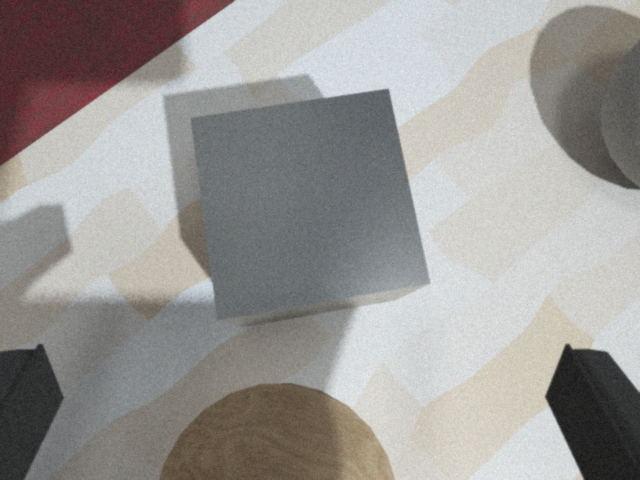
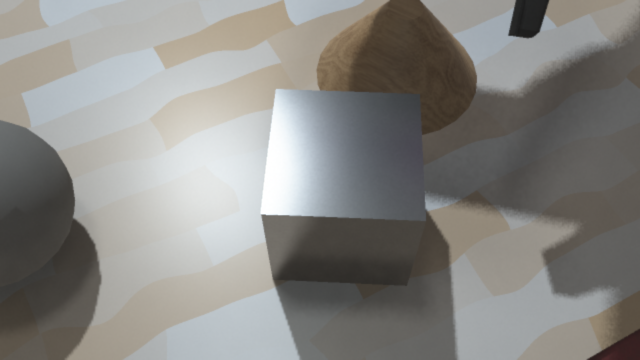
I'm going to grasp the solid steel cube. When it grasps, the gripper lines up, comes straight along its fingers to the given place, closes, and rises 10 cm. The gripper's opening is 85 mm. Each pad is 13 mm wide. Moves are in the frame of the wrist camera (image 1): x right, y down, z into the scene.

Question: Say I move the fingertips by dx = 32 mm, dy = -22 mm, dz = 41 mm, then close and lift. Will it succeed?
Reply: No
